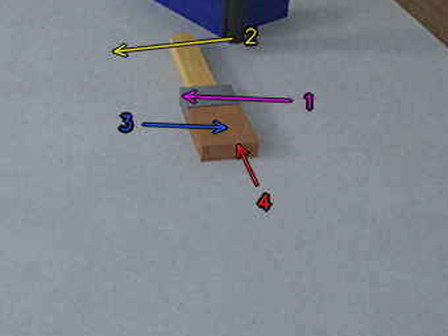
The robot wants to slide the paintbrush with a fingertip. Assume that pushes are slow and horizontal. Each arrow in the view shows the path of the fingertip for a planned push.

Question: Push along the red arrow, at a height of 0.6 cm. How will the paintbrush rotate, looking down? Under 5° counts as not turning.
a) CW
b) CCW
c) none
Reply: c
